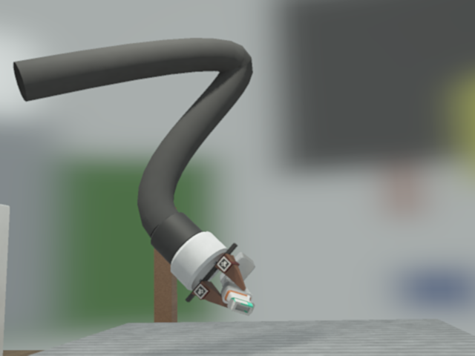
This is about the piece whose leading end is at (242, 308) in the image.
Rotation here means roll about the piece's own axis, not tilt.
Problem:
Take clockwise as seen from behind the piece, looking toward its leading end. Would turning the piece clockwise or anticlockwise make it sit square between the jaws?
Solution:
Anticlockwise
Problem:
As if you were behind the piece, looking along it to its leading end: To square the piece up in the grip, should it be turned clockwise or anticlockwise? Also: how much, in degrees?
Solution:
Anticlockwise, 18°
